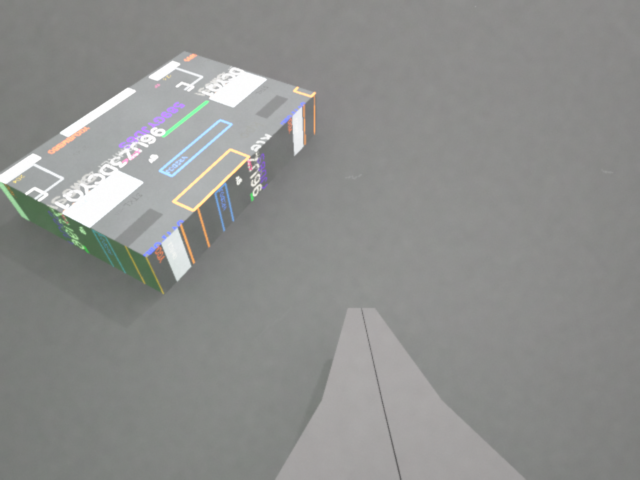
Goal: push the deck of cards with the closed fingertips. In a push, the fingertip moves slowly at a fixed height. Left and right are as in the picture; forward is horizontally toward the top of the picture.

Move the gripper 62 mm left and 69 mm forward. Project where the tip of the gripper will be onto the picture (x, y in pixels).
[174, 145]

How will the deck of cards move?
It slides along with almost no turn.

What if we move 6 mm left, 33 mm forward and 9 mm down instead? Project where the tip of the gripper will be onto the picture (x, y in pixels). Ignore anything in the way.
[333, 239]
